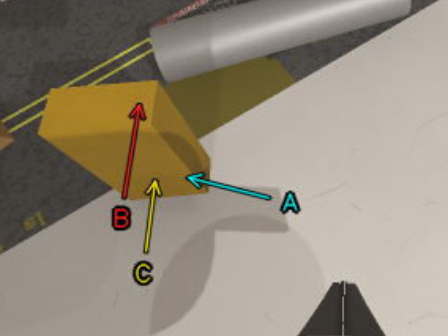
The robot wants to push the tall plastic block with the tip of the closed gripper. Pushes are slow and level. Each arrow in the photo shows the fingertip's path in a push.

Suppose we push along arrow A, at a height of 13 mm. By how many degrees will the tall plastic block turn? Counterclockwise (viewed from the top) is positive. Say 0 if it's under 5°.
0

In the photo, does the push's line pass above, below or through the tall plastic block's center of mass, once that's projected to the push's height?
Through it

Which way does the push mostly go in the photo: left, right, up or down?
left

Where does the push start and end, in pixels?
From [269, 198] to [188, 177]
